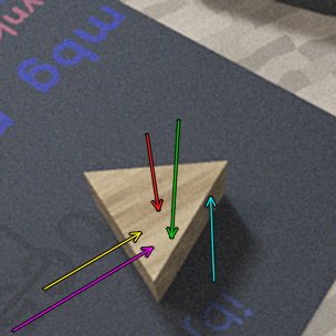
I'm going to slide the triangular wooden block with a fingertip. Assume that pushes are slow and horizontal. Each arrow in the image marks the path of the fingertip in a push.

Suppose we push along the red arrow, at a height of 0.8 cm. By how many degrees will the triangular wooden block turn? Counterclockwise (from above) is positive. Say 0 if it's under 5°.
0
